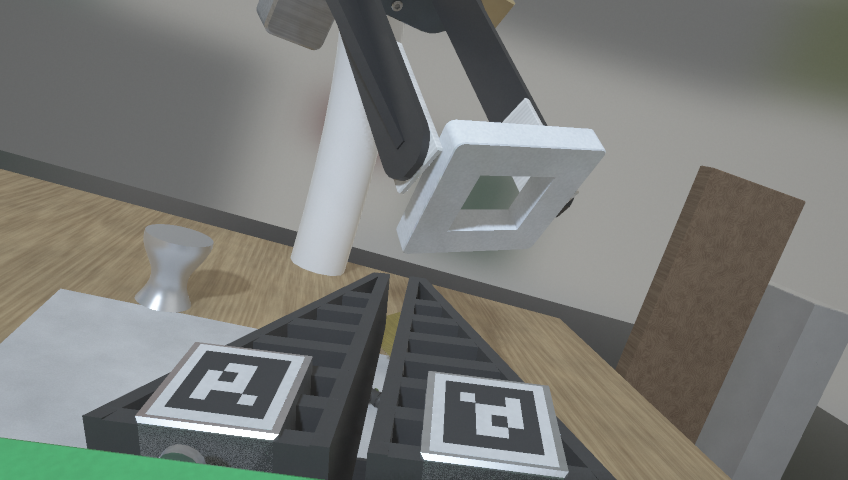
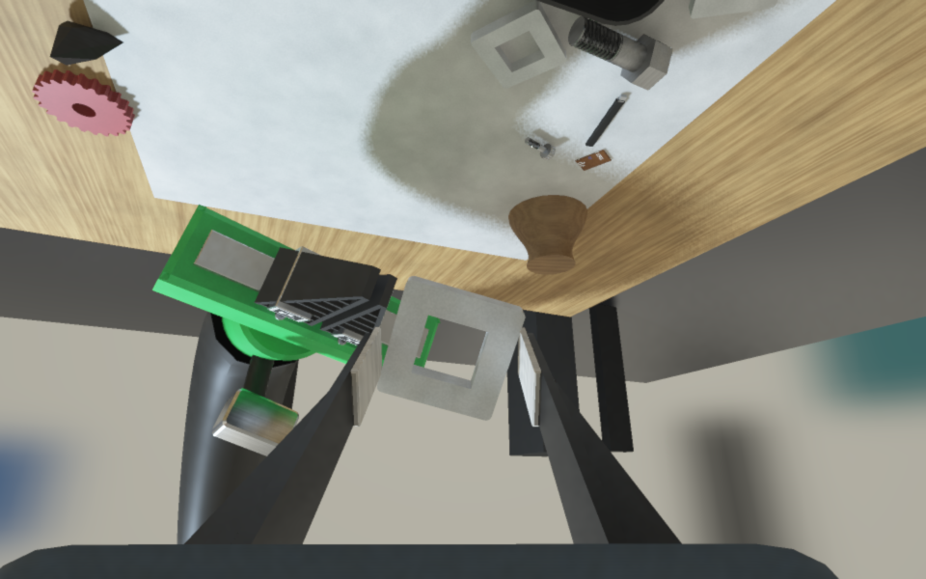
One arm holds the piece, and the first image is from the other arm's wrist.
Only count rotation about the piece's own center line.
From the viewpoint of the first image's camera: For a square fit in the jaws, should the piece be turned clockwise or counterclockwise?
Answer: clockwise

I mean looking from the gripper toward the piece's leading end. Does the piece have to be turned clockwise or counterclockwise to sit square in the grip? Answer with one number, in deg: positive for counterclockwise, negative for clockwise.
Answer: 17

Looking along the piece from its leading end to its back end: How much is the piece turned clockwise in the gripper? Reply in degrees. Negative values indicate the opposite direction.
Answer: -17

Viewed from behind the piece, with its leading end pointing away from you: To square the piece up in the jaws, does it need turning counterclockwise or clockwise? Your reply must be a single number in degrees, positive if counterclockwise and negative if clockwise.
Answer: 17
